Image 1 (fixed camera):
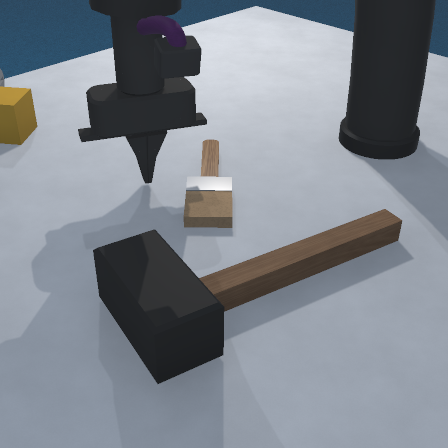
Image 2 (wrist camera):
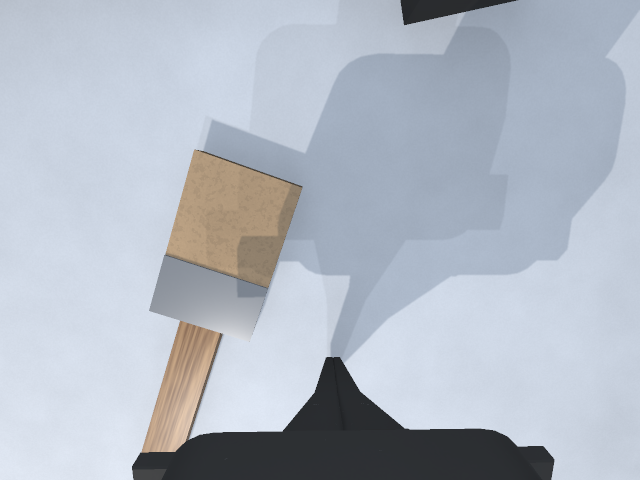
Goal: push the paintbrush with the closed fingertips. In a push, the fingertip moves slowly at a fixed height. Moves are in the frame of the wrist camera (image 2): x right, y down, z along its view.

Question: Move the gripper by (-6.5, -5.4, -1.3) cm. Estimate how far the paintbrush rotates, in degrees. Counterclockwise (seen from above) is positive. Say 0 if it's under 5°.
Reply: 27

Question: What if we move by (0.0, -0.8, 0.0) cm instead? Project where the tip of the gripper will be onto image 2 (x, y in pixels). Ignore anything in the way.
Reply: (332, 350)
